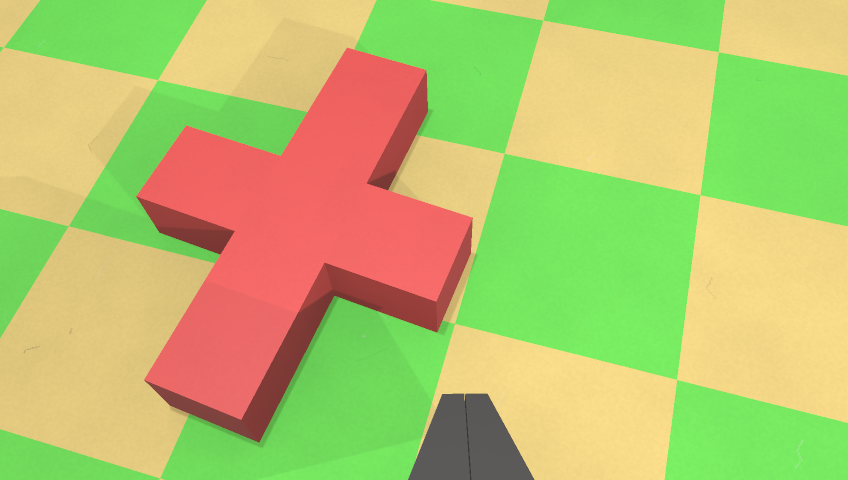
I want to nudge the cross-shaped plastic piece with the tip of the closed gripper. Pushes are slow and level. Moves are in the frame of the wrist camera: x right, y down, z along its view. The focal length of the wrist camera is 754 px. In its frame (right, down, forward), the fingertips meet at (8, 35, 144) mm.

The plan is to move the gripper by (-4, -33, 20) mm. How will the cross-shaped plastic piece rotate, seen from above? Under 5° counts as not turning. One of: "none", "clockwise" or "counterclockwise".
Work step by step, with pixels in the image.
The push goes from (464, 424) to (440, 249).
In the image, it goes mostly up.
The center of mass is at (307, 225). Projected to the push's height, it's at (304, 217).
The push's line passes right of the center of mass.
Pushing up, right of the center of mass, turns it counterclockwise.
Answer: counterclockwise
